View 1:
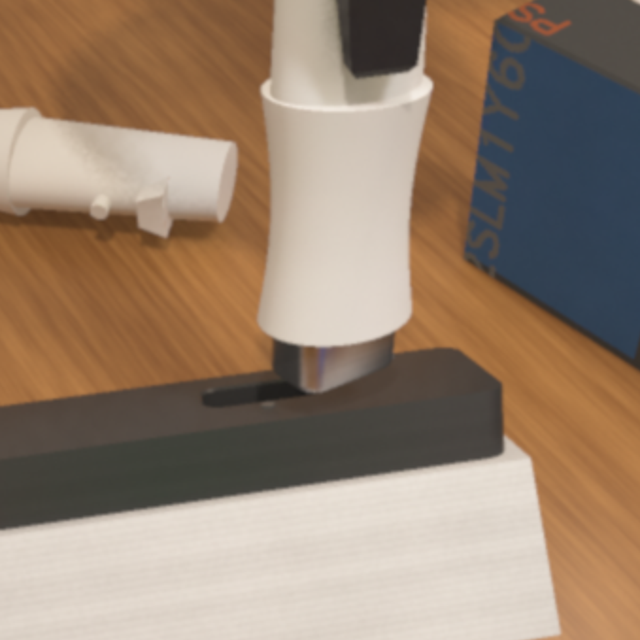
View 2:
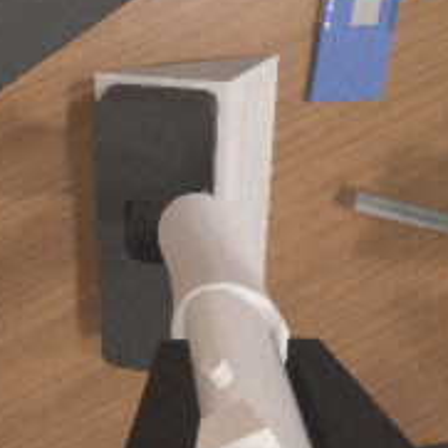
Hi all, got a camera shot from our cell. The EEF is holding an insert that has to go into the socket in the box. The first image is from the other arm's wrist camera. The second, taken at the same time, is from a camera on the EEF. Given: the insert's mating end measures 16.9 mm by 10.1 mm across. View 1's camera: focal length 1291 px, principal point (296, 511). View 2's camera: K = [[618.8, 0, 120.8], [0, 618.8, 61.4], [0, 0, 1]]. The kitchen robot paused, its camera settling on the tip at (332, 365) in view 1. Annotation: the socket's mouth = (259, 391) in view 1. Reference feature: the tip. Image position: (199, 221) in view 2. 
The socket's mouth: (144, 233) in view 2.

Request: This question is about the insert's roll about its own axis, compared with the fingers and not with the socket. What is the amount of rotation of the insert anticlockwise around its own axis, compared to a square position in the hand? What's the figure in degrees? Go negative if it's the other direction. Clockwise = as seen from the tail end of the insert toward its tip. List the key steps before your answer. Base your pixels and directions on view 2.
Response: Across its tip, its midline runs from (180, 231) to (218, 212)
Square in the fingers, that would run from (177, 222) to (221, 221)
So it's rolled about 29° anticlockwise
So: 29

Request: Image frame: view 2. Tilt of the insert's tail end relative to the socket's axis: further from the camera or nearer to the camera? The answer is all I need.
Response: Nearer

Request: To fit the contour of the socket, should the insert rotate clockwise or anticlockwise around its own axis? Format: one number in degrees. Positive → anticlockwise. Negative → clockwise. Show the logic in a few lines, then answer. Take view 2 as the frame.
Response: Across its tip, its midline runs from (180, 231) to (218, 212)
Matched to the socket, that would run from (177, 222) to (221, 221)
So it's rolled about 29° anticlockwise
So: -29

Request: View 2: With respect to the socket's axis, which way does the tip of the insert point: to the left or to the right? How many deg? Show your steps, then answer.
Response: Tip at (199, 221)
50 mm back along its center line: (246, 398)
If it were straight, that would be at (158, 412)
The difference has a component of 80.1 px to the right
At about 7.17 px/mm, that's 80.1 / 7.17 = 11.2 mm
Its tail end leans asin(11.2 / 50) = 13° that way, so its tip points to the left
So: 13 degrees left

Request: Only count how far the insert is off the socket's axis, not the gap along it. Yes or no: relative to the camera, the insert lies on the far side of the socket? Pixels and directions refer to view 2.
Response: No

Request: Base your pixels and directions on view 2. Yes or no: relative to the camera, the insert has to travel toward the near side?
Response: No
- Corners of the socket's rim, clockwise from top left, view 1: (199, 390), (309, 375), (322, 393), (206, 409)
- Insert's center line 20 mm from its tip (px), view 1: (339, 230)
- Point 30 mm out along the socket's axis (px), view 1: (238, 188)
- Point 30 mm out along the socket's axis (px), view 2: (113, 321)
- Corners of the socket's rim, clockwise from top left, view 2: (122, 199), (166, 204), (166, 266), (124, 260)
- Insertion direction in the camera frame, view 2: [0.24, -0.32, 0.92]
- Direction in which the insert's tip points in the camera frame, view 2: [-0.01, -0.25, 0.97]
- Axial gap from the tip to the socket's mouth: 6.2 mm
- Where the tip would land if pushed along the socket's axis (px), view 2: (202, 206)
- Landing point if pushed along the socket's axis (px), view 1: (335, 407)
